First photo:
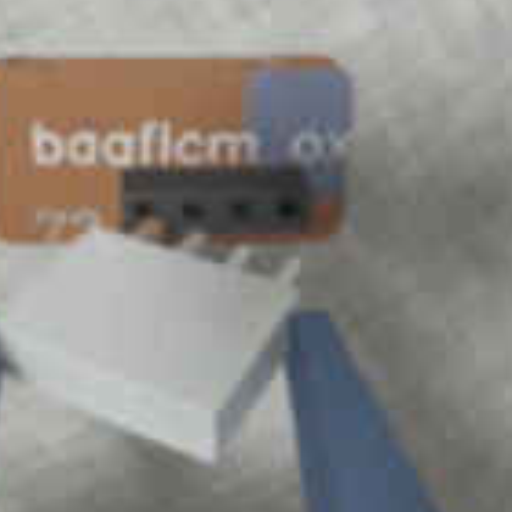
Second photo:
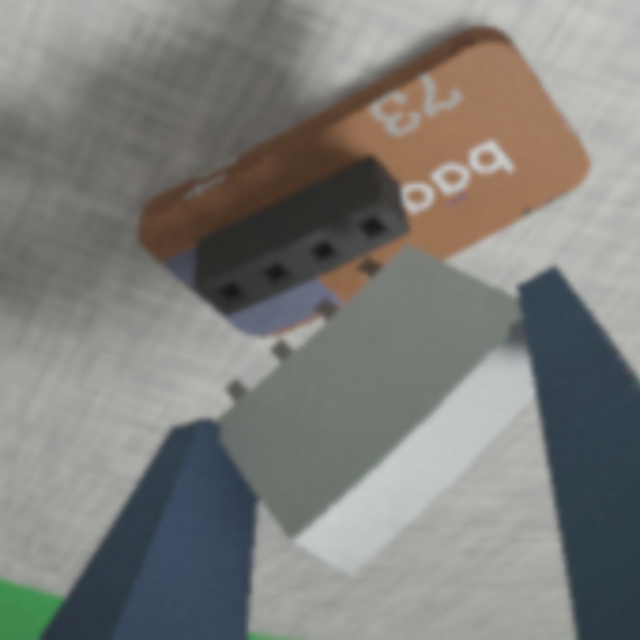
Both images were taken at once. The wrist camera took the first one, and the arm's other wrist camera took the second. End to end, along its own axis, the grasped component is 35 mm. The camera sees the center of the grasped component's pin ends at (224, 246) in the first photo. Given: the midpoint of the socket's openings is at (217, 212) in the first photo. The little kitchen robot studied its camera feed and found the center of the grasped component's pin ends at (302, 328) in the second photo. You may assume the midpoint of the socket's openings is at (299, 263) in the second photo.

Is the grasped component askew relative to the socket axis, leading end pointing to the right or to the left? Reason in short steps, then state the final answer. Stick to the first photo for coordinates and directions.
Leading end at (224, 246)
30 mm back along its center line: (116, 367)
If it were straight, that would be at (246, 356)
The difference has a component of 133.4 px to the left
At about 8.2 px/mm, that's 133.4 / 8.2 = 16.3 mm
Its tail end leans asin(16.3 / 30) = 33° that way, so its leading end points to the right
Answer: Right
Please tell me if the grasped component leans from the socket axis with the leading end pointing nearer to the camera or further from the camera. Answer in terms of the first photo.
Nearer
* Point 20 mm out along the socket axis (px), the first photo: (229, 268)
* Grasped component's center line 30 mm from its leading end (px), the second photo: (416, 426)
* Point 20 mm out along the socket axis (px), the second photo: (305, 371)
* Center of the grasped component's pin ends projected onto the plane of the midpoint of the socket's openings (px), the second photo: (299, 263)
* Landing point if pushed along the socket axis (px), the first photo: (216, 212)
